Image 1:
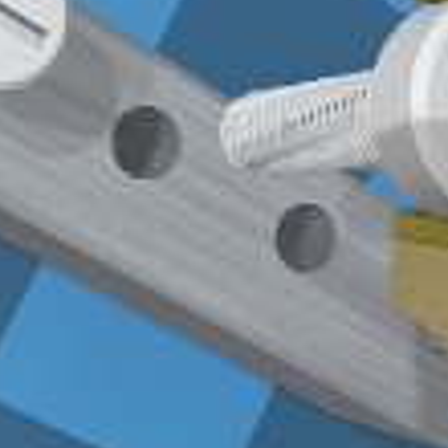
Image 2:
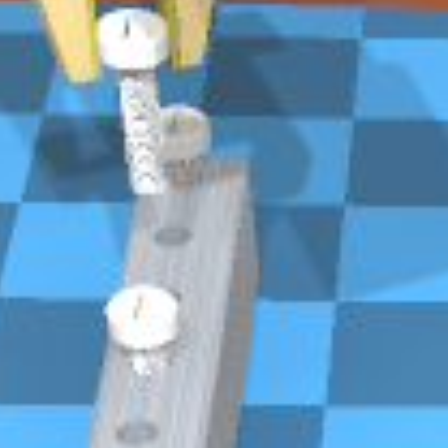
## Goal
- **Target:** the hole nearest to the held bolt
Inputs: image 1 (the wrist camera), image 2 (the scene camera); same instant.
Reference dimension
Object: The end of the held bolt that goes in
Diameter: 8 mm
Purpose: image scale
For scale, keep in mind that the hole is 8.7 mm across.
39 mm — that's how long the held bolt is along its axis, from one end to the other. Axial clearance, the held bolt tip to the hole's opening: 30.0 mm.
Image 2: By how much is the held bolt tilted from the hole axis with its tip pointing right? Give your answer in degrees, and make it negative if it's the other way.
-1

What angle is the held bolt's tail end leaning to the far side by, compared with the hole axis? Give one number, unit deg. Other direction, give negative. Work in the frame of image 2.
0

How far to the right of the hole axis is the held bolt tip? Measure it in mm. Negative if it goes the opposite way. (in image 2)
+0.6

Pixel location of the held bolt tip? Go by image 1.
(256, 133)

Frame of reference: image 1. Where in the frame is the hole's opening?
(146, 142)

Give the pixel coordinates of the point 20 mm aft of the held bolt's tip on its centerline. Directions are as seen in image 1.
(365, 121)

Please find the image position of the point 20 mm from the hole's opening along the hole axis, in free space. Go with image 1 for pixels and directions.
(214, 132)

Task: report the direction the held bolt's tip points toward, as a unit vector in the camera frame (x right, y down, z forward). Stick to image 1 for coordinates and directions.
[-0.45, 0.03, 0.89]

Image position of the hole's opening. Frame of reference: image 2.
(161, 298)

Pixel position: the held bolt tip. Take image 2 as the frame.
(149, 185)

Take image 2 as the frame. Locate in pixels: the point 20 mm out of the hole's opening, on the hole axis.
(151, 224)

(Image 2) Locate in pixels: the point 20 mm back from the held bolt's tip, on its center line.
(140, 105)

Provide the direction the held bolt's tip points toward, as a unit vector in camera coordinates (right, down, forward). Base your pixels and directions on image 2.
[-0.06, 0.71, 0.70]

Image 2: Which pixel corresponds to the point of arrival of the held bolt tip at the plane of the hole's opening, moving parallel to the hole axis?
(164, 297)

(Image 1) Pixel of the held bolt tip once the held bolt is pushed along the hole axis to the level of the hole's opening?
(146, 148)

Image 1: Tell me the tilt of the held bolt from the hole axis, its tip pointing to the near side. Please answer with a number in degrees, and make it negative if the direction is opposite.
0

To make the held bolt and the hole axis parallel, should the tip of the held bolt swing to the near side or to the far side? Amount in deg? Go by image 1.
0 deg
